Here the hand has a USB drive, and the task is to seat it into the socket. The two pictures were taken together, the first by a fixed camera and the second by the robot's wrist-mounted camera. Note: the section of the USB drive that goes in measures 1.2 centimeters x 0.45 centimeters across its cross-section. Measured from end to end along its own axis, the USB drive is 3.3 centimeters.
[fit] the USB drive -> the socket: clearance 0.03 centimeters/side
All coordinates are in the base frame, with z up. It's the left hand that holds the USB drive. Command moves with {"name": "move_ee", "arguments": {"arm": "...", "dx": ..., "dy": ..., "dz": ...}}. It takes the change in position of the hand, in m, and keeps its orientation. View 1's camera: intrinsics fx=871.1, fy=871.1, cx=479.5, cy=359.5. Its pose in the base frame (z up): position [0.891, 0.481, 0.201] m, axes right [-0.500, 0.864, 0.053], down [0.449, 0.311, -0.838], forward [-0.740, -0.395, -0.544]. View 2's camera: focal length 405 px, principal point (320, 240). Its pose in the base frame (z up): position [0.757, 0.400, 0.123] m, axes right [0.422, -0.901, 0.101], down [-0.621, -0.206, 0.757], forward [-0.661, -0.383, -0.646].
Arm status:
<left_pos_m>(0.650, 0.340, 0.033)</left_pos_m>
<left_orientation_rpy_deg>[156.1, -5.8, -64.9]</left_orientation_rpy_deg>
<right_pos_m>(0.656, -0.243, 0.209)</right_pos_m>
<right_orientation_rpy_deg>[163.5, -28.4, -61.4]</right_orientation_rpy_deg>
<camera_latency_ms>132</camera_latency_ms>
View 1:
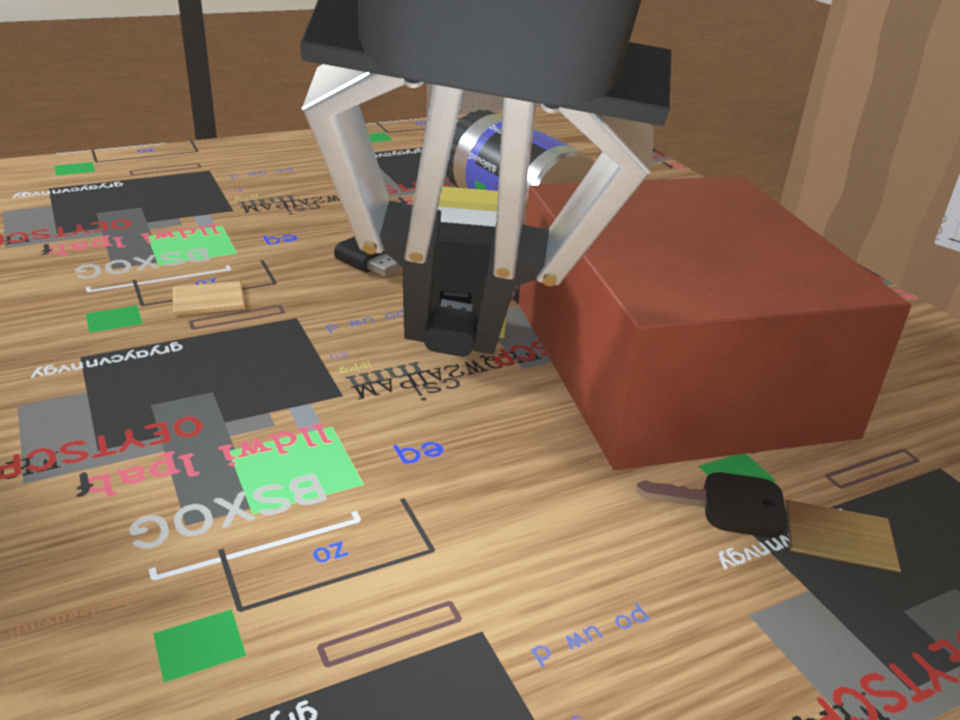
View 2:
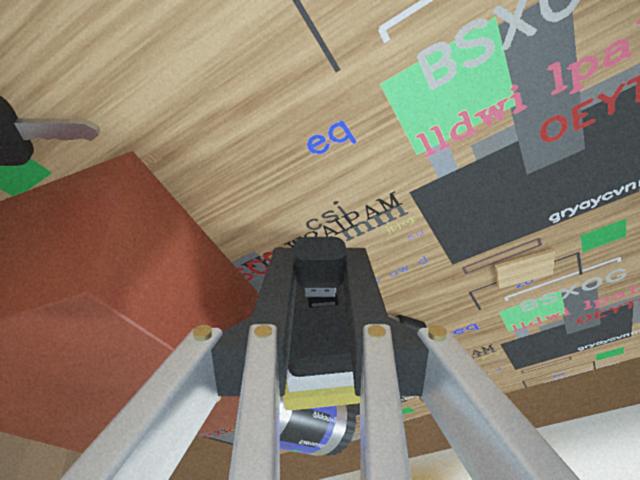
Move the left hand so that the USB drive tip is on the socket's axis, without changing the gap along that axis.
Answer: {"name": "move_ee", "arguments": {"arm": "left", "dx": 0.001, "dy": -0.001, "dz": 0.000}}
